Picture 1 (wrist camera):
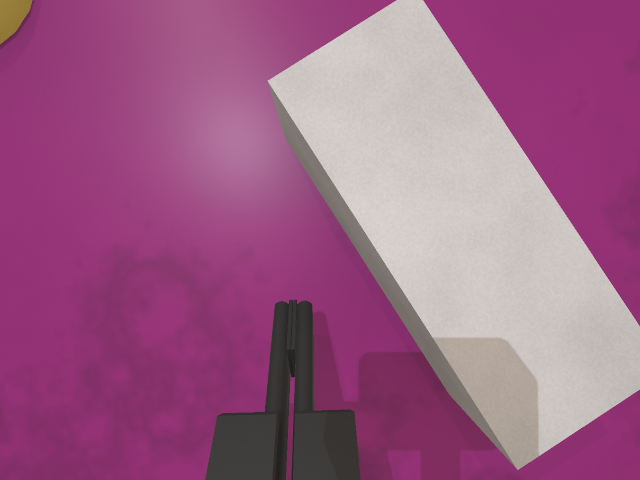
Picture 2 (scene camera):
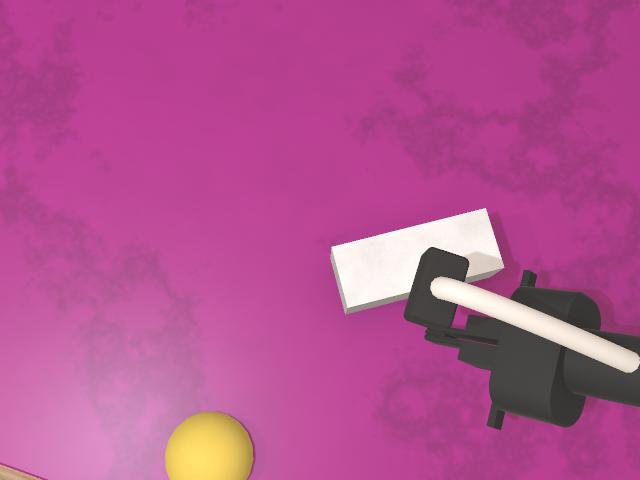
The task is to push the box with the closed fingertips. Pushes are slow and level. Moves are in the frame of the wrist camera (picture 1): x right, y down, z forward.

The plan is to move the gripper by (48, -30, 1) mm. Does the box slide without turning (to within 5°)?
Yes.

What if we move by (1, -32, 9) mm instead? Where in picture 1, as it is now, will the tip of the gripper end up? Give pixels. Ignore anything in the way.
(299, 230)

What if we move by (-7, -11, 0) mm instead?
(277, 285)

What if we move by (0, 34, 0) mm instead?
(294, 406)

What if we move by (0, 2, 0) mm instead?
(294, 321)
